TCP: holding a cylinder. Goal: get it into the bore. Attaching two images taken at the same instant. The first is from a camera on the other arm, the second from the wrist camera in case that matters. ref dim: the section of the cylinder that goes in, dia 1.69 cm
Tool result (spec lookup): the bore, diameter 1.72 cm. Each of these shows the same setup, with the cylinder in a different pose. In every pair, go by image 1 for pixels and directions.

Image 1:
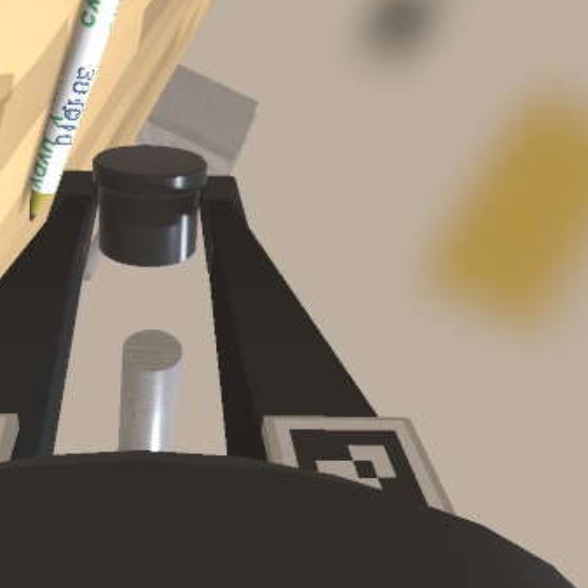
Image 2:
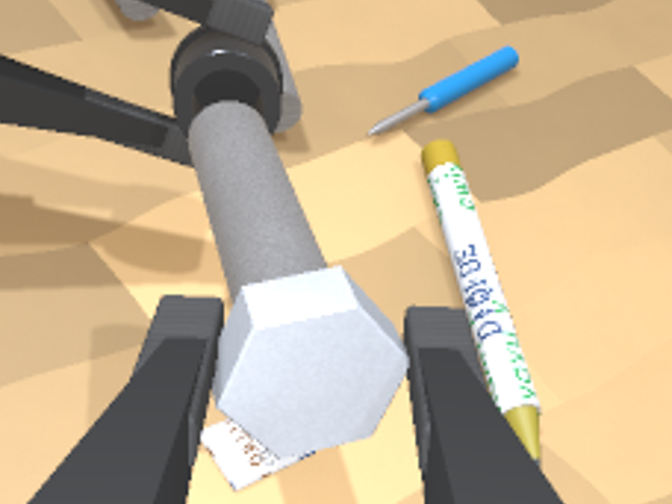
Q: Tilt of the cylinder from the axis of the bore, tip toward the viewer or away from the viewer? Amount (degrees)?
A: toward, 9 degrees
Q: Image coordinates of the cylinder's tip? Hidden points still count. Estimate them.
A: [152, 349]
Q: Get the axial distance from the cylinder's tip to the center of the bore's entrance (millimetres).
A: 31.3 mm

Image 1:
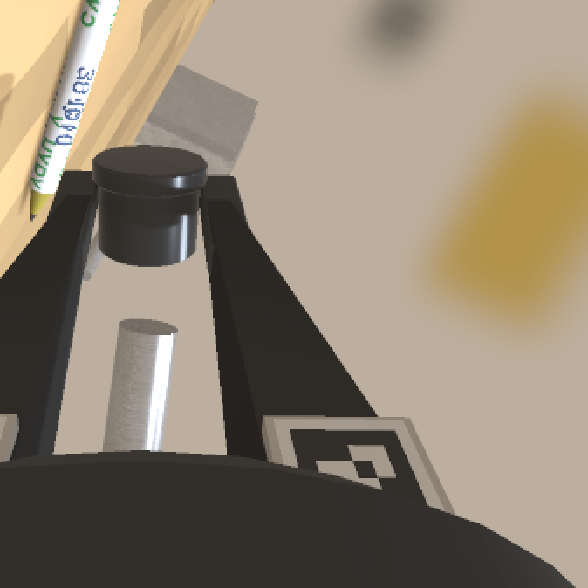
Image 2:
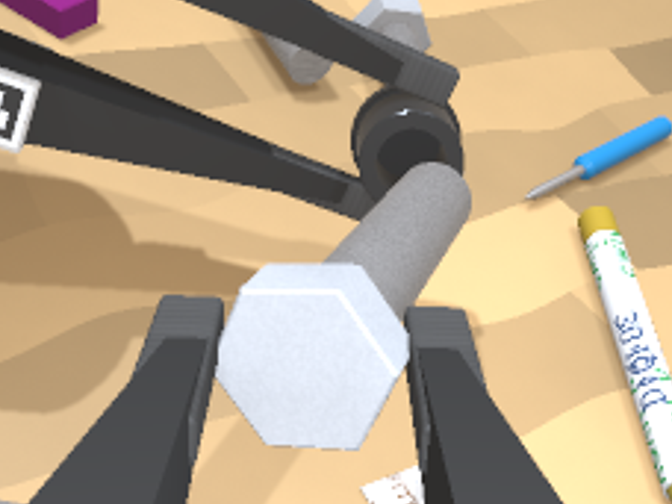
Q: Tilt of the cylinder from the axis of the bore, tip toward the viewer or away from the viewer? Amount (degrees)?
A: away, 17 degrees
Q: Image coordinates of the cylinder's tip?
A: [148, 326]
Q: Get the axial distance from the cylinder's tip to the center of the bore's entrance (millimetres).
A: 26.3 mm

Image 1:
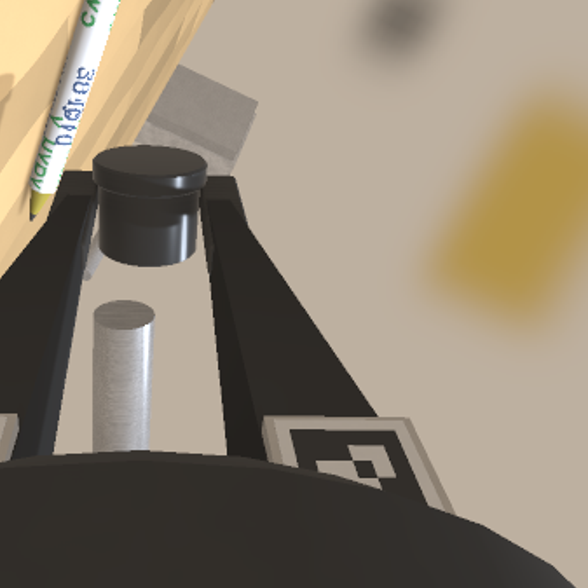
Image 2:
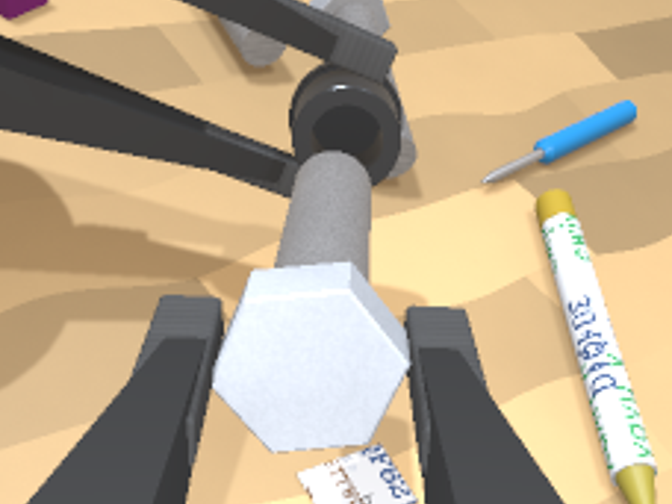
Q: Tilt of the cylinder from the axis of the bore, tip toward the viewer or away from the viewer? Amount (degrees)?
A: away, 2 degrees
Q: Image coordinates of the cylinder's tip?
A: [124, 314]
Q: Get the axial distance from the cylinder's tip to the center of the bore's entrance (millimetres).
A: 20.1 mm

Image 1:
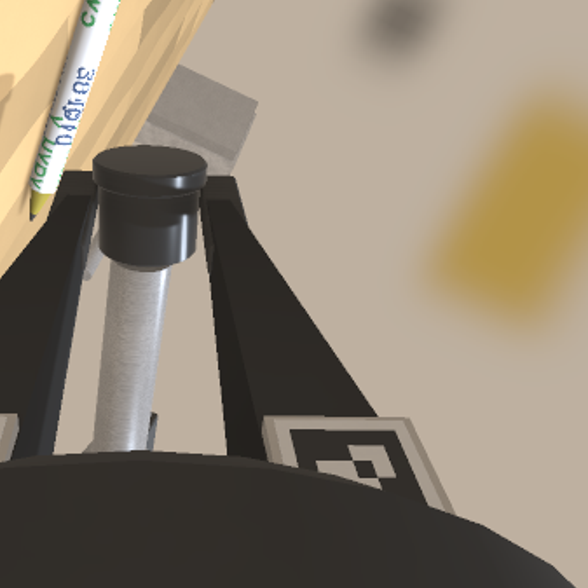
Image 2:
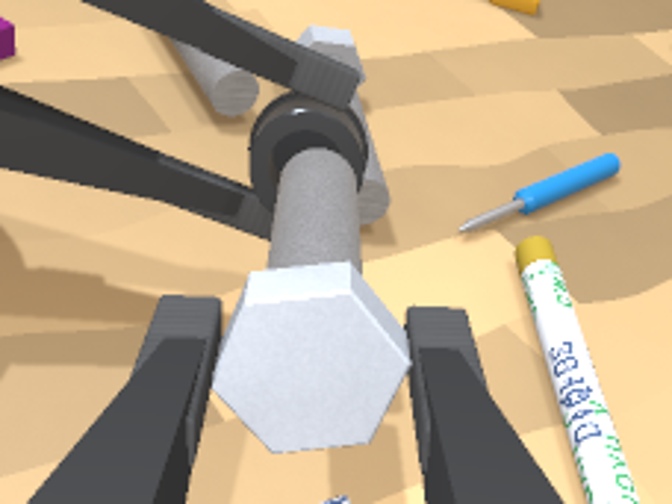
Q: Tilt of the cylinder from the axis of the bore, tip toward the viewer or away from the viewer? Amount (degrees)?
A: toward, 2 degrees
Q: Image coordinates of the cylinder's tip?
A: [142, 257]
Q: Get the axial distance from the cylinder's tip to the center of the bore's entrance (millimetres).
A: 4.9 mm

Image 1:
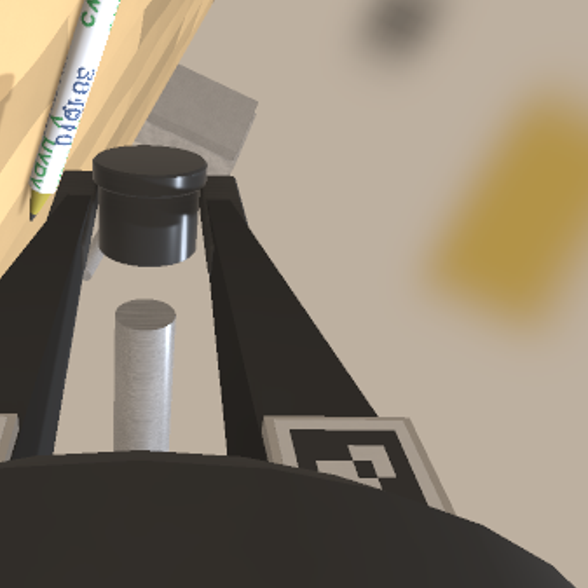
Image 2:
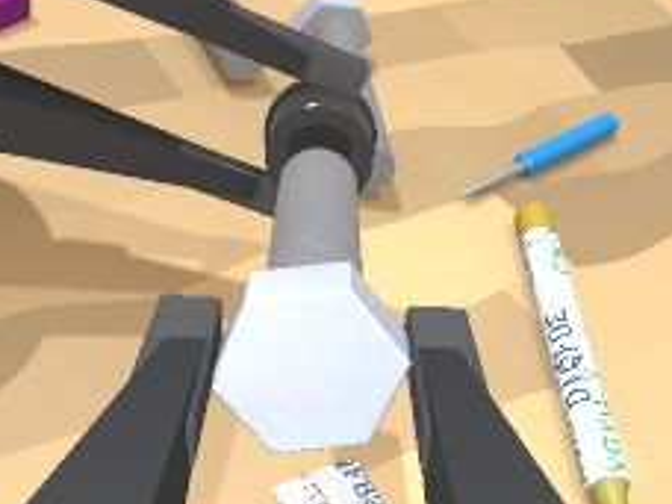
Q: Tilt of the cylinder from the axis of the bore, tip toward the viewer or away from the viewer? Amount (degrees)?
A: 0 degrees
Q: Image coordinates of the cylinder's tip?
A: [145, 314]
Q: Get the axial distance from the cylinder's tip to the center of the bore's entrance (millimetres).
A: 20.5 mm
